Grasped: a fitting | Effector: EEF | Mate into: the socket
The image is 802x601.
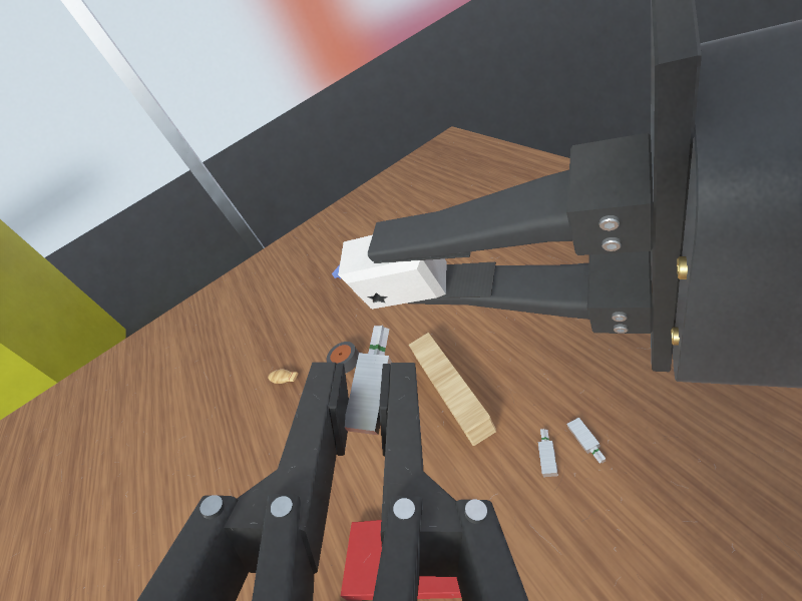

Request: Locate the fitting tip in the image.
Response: [381, 328]
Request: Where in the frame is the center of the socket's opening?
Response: [377, 298]
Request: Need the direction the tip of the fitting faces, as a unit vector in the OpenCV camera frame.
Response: [0.16, -0.87, 0.46]
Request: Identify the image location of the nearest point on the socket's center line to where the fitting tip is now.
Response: [374, 327]
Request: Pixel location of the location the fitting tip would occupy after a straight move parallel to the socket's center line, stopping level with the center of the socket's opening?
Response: [384, 299]
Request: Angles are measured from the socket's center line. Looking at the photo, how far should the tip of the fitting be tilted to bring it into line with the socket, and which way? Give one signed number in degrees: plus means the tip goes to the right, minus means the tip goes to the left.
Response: -5°
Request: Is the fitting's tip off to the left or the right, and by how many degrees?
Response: The right, 5°
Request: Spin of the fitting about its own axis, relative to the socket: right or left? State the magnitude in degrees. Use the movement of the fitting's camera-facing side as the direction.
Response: Unclear from this view: probably between 8 deg left and 23 deg right. A closer look or another angle would help.
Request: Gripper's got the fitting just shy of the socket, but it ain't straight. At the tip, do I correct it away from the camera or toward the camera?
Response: Away
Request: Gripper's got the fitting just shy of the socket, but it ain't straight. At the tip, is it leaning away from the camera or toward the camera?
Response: Toward
